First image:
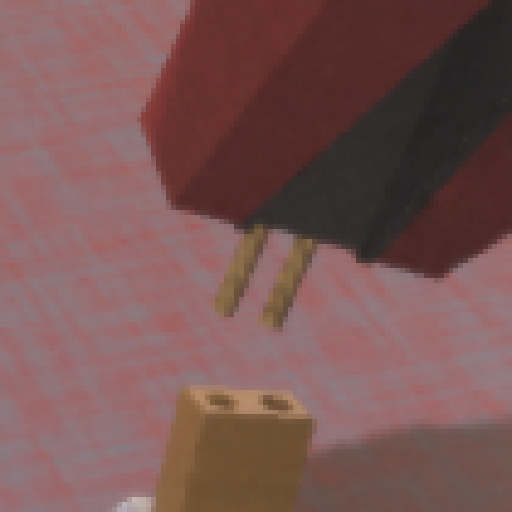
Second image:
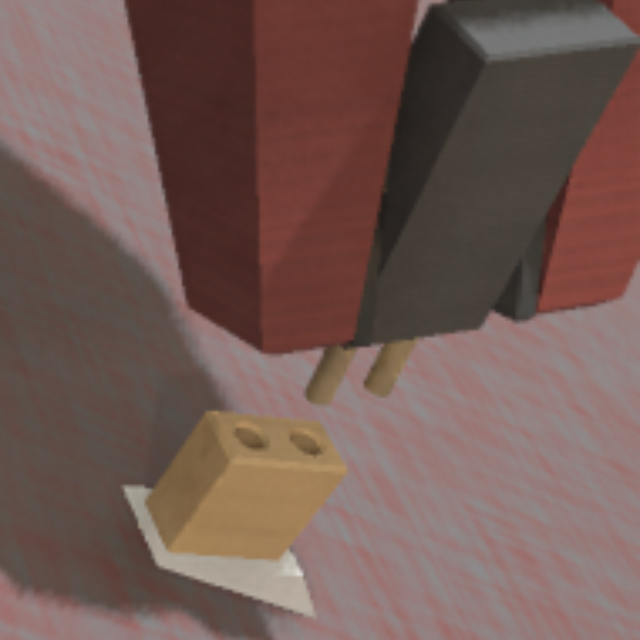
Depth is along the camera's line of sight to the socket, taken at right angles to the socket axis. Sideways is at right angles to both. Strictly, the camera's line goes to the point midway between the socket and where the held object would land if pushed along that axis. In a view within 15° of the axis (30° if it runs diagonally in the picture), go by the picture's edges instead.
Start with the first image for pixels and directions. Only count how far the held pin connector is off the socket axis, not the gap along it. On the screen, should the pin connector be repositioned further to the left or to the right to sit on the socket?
It should be repositioned further to the right.

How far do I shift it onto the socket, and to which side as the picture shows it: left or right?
1.9 mm to the right

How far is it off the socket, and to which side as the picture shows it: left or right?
1.9 mm to the left

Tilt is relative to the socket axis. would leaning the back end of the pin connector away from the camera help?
no

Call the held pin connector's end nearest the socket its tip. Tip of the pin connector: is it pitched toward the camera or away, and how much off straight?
Toward, 7°

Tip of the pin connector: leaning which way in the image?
Left
